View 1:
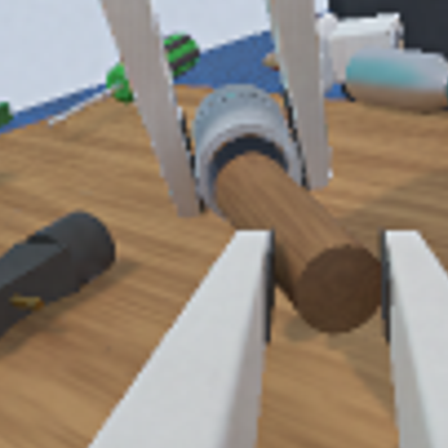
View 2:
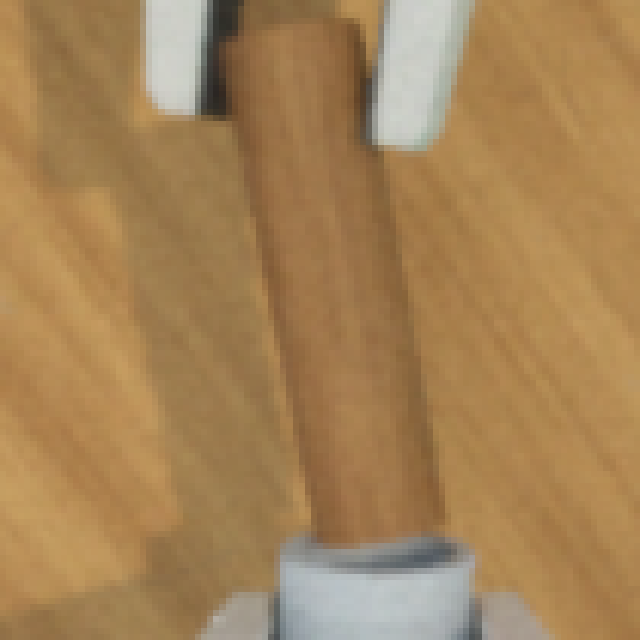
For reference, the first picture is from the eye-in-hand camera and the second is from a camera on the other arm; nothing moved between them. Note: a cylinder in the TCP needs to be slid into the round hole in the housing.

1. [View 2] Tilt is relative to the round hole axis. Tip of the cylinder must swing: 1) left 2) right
1
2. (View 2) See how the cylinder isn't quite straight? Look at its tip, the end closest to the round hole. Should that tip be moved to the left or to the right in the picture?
Left
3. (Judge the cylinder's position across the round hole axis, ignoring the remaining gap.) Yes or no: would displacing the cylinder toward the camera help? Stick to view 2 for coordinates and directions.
Yes
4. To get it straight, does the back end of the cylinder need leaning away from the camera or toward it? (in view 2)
Toward the camera
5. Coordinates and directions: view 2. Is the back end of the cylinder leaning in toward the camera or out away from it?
away
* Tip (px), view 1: (250, 189)
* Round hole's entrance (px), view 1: (249, 175)
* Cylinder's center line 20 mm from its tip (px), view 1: (281, 224)
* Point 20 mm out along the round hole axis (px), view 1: (257, 210)
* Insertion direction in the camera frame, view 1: [-0.13, -0.34, 0.93]
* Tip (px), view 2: (381, 531)
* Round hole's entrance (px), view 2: (377, 550)
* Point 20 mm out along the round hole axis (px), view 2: (380, 355)
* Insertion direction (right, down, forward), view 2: [-0.02, 0.97, 0.26]
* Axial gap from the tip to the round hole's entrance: 0.0015 m
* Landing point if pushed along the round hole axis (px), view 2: (381, 545)
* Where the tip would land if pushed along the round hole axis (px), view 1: (249, 186)
